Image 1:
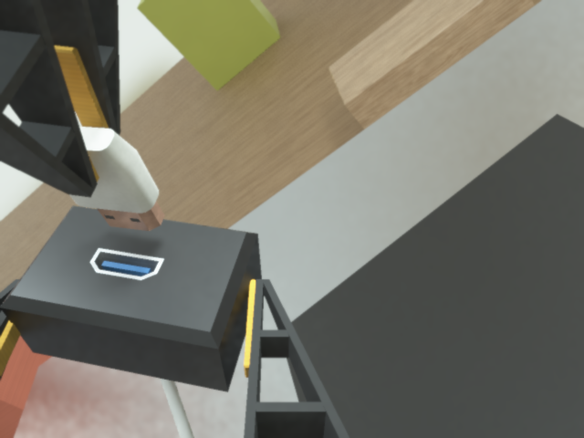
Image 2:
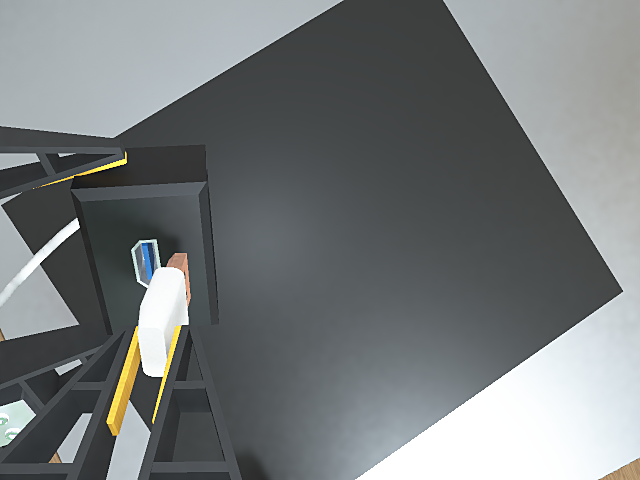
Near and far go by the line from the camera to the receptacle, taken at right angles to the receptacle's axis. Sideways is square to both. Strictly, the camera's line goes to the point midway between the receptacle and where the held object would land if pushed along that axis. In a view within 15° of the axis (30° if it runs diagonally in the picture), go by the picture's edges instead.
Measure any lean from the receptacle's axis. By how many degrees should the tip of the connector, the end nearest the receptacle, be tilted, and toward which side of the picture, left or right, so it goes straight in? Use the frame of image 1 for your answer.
10° to the left
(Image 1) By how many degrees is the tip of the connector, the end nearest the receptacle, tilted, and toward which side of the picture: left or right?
10° to the right
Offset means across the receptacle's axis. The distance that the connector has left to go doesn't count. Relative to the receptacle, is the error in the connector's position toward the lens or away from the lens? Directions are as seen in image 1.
Away from the lens
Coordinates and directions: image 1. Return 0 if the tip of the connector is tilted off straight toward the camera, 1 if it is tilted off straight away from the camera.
1
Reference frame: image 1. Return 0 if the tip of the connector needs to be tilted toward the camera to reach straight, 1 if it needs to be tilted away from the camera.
0
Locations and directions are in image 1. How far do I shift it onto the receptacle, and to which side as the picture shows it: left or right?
4.9 mm to the left
